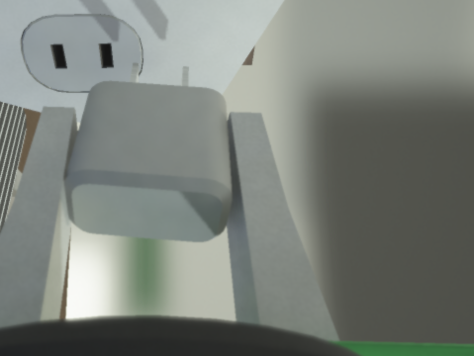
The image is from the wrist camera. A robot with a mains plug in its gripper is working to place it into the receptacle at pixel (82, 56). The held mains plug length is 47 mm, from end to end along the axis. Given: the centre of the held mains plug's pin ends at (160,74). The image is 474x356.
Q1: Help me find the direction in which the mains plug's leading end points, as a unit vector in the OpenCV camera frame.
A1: [0.08, -0.68, 0.73]
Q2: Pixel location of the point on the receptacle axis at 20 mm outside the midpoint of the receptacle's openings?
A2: (74,108)
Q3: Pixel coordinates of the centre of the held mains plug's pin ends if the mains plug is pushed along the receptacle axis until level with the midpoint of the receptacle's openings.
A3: (160,58)
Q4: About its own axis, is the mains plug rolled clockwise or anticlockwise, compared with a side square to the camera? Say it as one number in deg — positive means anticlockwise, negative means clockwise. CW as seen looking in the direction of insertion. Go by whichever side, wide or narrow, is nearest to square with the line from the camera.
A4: +2
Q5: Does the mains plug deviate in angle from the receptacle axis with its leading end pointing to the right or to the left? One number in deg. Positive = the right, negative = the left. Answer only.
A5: +4
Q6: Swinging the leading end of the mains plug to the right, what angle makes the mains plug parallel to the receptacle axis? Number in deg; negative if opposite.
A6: -4
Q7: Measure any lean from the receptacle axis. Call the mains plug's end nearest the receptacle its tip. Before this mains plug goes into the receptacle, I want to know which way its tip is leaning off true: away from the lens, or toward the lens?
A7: Away from the lens
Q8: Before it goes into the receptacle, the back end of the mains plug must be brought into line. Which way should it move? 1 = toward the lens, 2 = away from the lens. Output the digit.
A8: 2
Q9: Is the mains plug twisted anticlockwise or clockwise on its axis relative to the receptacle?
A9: clockwise
